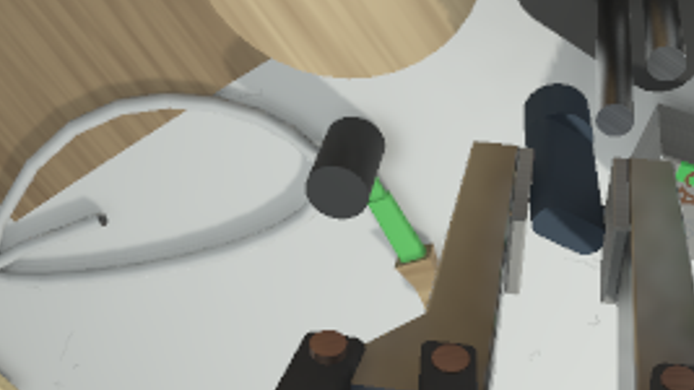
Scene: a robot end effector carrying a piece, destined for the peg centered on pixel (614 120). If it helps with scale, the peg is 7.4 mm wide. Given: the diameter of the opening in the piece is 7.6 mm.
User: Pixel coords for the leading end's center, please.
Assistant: [556, 109]
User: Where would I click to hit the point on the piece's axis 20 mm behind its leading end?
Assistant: [563, 178]
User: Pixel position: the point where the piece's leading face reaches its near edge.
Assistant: [556, 82]
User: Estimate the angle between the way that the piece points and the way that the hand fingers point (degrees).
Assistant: 7
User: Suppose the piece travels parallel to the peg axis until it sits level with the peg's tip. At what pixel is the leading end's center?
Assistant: [556, 107]
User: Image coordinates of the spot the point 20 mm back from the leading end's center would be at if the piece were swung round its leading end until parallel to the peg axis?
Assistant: [551, 171]
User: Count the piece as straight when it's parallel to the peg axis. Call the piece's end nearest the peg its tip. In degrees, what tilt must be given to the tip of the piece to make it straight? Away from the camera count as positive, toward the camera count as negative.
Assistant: +4°
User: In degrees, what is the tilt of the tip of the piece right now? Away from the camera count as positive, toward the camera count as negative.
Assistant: -4°
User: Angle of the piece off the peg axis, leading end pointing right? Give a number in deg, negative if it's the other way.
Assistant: -6
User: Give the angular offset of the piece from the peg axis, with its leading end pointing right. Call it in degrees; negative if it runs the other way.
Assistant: -6
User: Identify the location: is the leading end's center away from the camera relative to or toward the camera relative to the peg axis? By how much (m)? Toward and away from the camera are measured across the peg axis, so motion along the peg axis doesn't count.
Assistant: 0.003 m toward
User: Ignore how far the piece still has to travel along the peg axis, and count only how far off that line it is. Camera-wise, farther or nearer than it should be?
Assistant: Nearer
